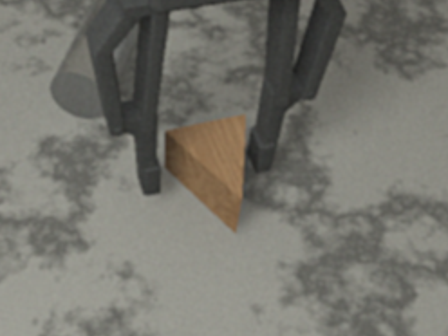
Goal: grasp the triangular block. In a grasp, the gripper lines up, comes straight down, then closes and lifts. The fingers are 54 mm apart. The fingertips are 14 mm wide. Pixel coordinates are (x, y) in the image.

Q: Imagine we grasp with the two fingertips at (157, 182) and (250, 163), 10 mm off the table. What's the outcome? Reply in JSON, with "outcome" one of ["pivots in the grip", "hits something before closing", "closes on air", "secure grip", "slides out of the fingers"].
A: {"outcome": "secure grip"}
